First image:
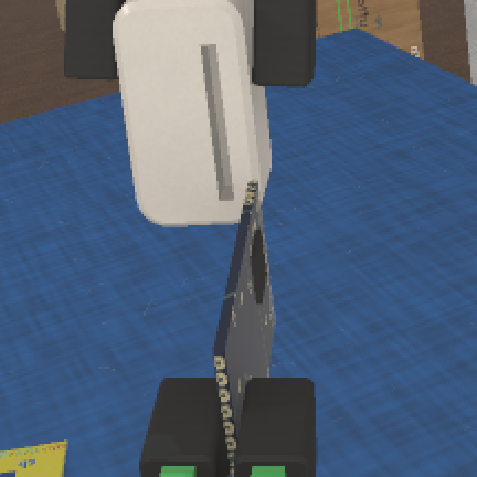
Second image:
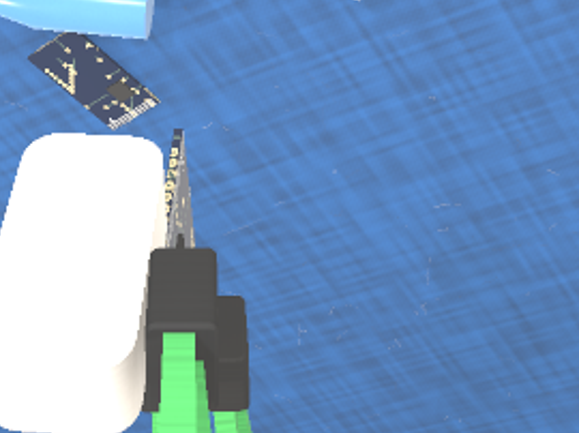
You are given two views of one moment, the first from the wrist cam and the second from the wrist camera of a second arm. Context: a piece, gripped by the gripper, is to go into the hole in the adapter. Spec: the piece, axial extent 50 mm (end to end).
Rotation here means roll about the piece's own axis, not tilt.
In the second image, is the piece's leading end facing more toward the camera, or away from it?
Toward
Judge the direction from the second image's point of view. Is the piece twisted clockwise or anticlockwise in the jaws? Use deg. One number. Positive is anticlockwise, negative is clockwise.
-4
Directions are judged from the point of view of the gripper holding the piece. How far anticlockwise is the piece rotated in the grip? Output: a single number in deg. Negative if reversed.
4
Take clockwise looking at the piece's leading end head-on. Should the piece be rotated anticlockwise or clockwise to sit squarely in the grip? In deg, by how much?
Anticlockwise, 4°
